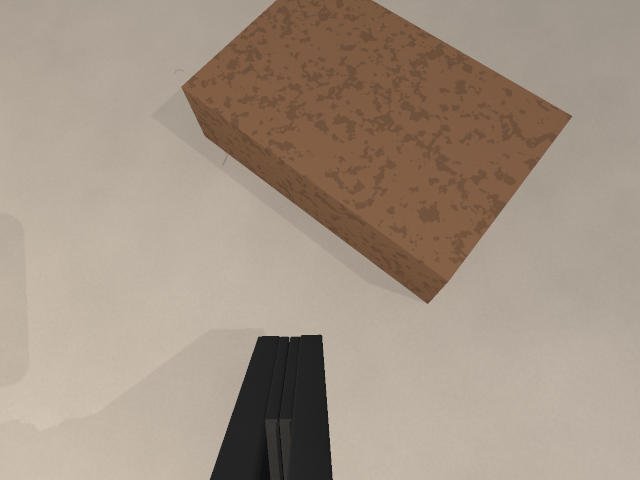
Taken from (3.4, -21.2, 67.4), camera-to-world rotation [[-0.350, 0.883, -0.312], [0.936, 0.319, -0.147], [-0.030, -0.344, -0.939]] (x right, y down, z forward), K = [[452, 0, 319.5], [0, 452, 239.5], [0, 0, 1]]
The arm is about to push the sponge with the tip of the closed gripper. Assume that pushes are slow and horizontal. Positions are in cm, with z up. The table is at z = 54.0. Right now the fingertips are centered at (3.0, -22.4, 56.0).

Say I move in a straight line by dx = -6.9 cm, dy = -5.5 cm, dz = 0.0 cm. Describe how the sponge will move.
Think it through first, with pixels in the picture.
The push goes from (292, 368) to (207, 88).
In the picture, it goes mostly up.
The center of mass is at (368, 127). Projected to the push's height, it's at (369, 114).
The push's line passes left of the center of mass.
Pushing up, left of the center of mass, turns it clockwise.
Answer: It slides, and turns clockwise by about 15° (seen from above).
